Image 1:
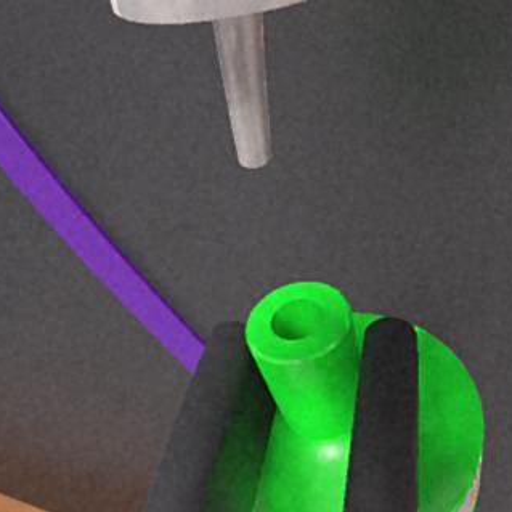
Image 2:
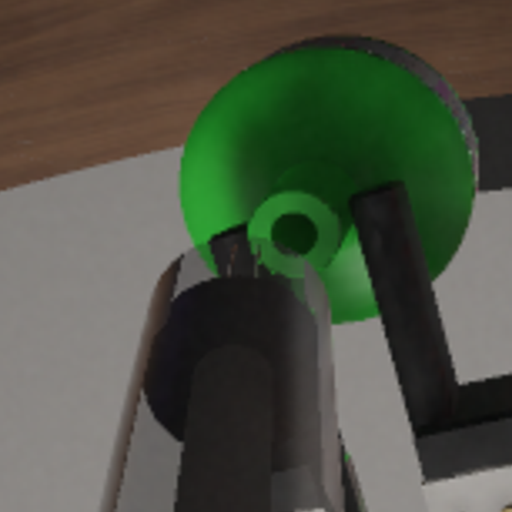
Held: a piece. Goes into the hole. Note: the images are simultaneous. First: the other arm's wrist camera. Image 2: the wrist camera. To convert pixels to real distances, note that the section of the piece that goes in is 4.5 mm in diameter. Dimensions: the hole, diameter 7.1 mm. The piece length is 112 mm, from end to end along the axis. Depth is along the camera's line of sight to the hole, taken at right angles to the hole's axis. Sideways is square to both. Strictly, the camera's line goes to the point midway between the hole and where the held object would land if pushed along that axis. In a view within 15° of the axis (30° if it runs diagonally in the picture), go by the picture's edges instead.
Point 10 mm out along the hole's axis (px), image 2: (280, 254)
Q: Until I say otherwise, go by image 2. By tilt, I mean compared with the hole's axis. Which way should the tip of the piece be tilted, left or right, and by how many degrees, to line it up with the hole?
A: Right, 11 degrees
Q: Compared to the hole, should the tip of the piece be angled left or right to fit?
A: Right.
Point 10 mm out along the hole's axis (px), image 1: (278, 261)
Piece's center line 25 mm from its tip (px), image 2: (237, 332)
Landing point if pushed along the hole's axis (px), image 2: (279, 208)
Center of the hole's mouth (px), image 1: (297, 318)
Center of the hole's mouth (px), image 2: (293, 234)
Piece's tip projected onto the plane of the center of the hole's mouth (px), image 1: (296, 293)
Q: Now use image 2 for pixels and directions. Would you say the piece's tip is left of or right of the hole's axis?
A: Left
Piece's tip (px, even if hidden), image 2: (246, 251)
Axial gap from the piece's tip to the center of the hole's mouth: 22 mm
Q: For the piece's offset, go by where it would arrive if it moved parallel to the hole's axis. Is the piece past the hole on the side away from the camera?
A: No
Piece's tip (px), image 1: (255, 157)
